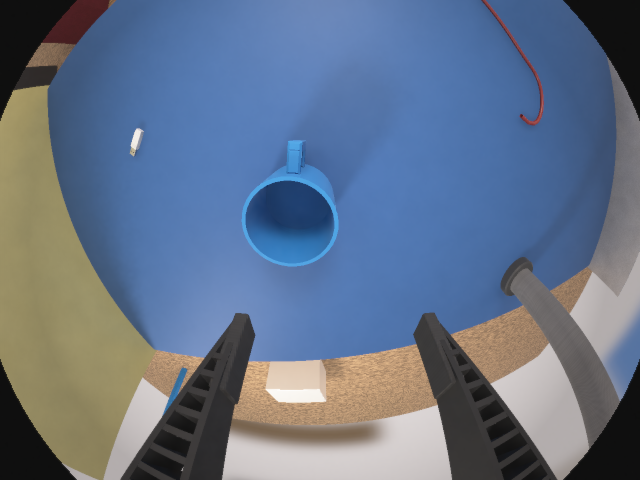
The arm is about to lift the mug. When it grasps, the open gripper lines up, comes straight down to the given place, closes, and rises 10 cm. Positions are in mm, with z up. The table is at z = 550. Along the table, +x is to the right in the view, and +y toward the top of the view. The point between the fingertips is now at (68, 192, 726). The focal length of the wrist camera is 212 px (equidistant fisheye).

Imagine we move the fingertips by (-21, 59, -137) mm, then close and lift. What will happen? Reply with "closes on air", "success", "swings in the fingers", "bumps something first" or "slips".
success

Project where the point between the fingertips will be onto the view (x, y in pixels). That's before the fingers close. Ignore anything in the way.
(308, 167)

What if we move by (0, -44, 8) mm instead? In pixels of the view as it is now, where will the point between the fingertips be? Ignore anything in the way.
(333, 377)

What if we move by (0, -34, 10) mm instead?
(334, 373)

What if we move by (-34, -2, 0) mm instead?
(273, 329)

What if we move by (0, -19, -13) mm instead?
(334, 331)

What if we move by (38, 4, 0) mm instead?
(408, 320)

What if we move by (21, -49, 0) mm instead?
(364, 370)

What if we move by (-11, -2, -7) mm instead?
(315, 322)

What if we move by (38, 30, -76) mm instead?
(383, 219)
